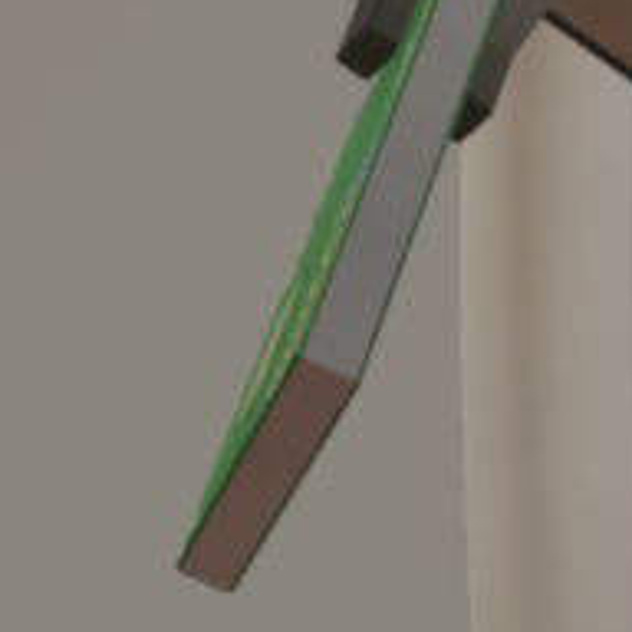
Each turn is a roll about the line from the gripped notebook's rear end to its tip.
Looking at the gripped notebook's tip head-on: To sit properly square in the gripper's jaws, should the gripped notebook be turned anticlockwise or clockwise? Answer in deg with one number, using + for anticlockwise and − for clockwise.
-13
